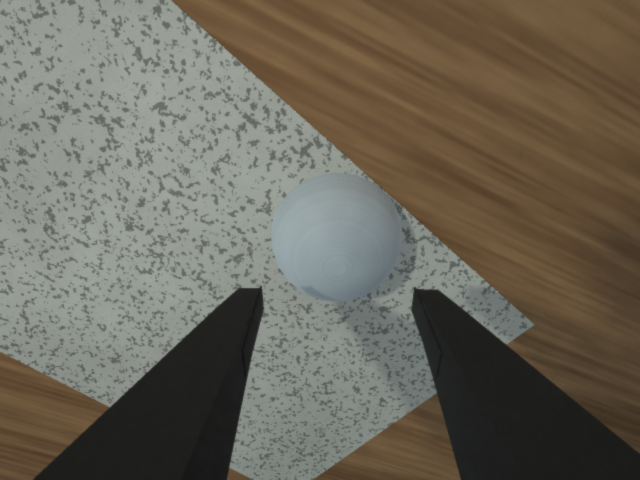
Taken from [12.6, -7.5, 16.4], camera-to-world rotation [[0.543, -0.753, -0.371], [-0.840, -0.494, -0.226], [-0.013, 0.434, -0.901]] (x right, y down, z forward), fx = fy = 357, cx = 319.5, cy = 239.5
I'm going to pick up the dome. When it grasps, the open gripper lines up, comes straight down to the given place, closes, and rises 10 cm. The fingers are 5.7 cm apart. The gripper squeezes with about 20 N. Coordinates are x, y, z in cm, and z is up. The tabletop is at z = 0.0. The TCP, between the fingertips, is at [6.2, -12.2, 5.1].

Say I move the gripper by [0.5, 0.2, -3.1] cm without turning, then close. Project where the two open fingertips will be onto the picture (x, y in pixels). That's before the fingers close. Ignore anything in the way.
[276, 248] and [402, 249]

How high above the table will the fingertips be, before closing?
2.1 cm

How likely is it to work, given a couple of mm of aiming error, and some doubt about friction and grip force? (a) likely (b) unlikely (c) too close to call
b

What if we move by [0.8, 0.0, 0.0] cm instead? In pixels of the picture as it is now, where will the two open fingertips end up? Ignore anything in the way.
[273, 283] and [425, 284]

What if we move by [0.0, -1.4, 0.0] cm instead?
[295, 314] and [441, 315]
